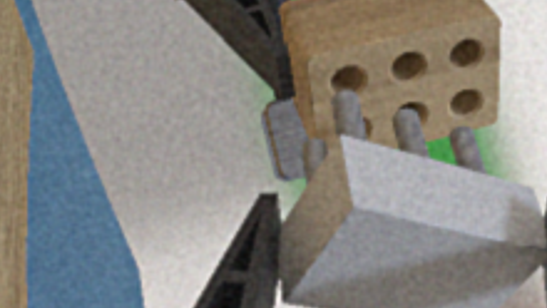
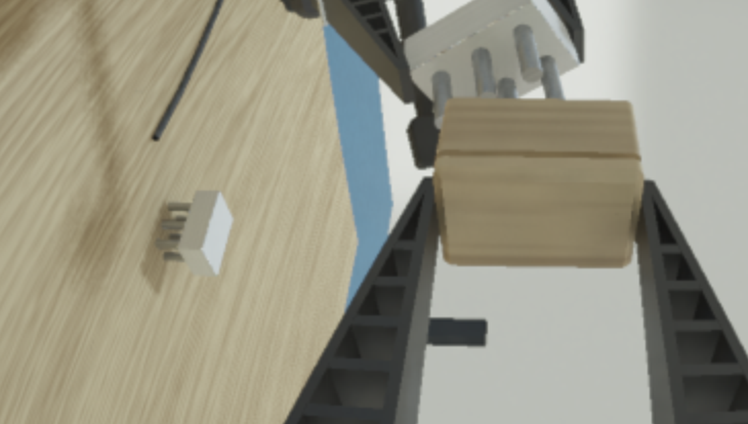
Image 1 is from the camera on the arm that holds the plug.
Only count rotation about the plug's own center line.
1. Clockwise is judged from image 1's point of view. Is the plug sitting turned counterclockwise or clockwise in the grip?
Clockwise
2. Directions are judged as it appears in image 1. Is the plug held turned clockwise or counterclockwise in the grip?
Clockwise
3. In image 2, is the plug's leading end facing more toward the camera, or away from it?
Toward
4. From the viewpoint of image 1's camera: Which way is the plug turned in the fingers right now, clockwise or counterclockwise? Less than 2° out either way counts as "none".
Clockwise
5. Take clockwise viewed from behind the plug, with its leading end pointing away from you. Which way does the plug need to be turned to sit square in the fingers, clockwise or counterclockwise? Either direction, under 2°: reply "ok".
Counterclockwise
